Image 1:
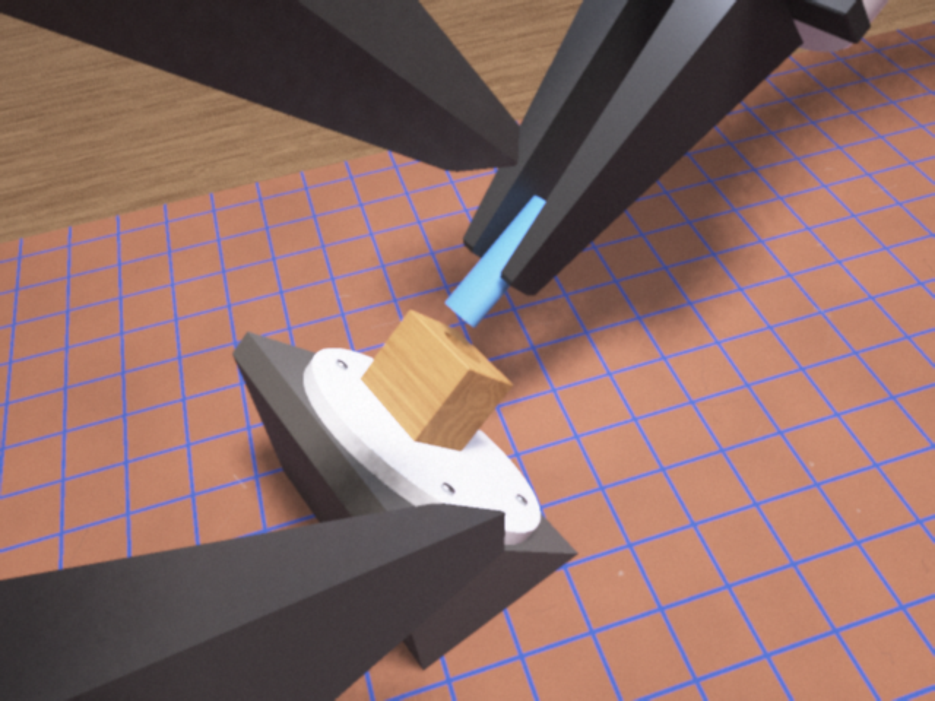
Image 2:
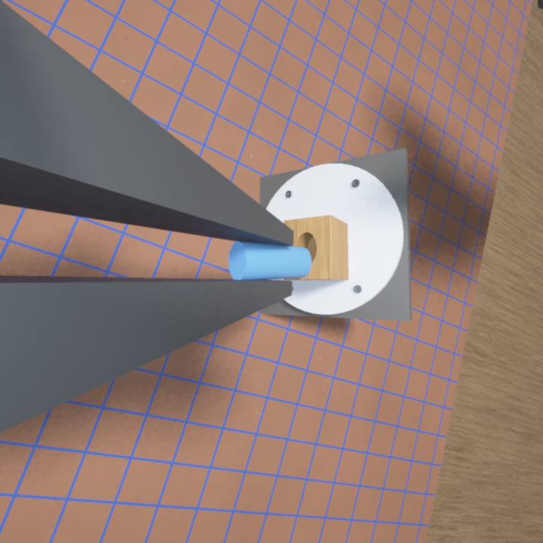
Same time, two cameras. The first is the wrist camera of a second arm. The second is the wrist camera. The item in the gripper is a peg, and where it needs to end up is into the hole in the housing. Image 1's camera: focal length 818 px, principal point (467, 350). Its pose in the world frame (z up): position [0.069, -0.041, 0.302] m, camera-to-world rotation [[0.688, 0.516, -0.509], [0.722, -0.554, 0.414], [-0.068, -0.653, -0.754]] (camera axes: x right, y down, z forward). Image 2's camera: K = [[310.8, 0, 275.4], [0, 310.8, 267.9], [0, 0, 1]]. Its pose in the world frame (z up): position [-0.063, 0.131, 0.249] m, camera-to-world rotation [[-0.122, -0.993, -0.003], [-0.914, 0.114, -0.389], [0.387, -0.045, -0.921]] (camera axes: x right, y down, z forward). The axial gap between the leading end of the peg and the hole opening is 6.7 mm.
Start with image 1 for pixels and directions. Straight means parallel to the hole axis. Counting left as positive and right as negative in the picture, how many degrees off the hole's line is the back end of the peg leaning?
-3°
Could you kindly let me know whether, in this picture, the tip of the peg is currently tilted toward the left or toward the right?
The tip is tilted toward the left.
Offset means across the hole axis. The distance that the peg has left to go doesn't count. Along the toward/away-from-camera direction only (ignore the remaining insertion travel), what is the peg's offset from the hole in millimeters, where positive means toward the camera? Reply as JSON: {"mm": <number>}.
{"mm": -3.0}
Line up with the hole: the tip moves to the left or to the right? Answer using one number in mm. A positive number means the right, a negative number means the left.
6.4
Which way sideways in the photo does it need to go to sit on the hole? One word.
right
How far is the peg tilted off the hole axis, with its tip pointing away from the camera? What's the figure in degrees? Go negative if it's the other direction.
-8
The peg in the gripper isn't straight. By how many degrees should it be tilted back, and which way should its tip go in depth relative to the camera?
8°, tip away from the camera
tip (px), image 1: (459, 315)
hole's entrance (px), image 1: (462, 347)
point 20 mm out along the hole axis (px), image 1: (502, 293)
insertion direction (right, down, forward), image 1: [-0.59, 0.78, 0.19]
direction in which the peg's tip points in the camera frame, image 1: [-0.64, 0.76, 0.05]
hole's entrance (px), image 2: (306, 248)
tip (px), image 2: (303, 262)
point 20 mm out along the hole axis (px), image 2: (286, 244)
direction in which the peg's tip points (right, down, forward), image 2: [0.61, 0.00, 0.79]
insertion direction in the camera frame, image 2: [0.49, 0.04, 0.87]
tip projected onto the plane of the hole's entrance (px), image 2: (309, 263)
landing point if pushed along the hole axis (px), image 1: (446, 332)
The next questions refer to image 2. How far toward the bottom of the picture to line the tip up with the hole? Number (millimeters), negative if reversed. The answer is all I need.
-6.5
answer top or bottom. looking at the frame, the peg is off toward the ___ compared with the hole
bottom
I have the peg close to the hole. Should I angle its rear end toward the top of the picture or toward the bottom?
Top
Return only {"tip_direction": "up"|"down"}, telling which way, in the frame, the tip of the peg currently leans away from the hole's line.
{"tip_direction": "up"}
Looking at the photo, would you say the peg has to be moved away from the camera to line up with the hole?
Yes
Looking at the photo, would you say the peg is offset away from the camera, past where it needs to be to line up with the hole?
No
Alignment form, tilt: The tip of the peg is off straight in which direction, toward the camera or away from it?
The tip is off straight by 8° toward the camera.
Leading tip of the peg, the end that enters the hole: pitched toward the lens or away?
Toward the lens
